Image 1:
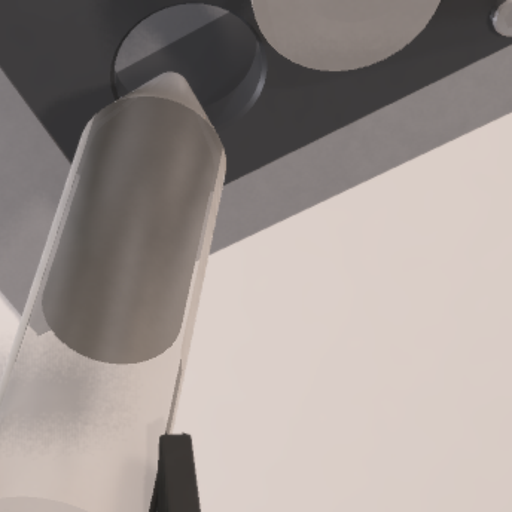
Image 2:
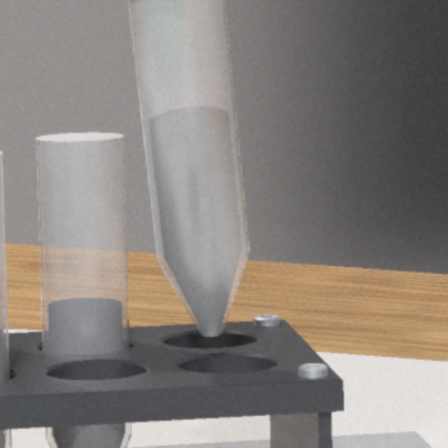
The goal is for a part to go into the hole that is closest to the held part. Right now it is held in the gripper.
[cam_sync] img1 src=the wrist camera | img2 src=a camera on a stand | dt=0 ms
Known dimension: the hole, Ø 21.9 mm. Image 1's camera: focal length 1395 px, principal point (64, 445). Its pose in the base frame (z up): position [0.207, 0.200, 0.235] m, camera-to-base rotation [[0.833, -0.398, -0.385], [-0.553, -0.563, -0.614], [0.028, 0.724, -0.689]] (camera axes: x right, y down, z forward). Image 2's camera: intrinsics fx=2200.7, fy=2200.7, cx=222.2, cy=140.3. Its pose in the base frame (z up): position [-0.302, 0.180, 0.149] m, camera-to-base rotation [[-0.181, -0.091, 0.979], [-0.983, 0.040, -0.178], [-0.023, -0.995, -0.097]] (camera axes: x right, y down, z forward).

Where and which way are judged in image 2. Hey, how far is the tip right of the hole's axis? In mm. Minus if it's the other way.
-3.4
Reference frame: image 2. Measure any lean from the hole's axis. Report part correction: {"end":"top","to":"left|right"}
{"end":"top","to":"right"}
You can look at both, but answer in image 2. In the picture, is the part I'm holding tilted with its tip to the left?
No
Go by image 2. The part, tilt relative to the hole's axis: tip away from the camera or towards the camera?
away
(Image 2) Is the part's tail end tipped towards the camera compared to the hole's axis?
yes
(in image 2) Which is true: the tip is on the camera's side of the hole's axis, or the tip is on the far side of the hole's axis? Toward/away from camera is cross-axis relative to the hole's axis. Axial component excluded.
camera's side
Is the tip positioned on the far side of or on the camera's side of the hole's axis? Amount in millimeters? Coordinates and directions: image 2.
2.1 mm to the camera's side
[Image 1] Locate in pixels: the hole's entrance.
(188, 73)
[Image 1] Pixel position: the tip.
(171, 87)
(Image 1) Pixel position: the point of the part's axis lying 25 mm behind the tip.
(143, 192)
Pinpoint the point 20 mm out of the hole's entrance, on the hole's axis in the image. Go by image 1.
(201, 152)
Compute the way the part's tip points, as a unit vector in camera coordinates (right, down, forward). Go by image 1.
[0.20, -0.72, 0.67]
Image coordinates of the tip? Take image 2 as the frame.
(211, 332)
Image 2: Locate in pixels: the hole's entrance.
(228, 362)
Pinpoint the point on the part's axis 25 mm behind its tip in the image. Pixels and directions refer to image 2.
(200, 224)
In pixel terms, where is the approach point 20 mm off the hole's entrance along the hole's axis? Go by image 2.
(225, 272)
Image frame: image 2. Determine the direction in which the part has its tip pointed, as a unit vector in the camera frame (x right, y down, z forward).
[0.10, 0.95, 0.30]
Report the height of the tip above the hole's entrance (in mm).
7.3
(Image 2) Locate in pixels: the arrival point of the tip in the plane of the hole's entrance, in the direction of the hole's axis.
(212, 365)
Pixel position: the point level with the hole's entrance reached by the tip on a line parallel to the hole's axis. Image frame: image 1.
(167, 60)
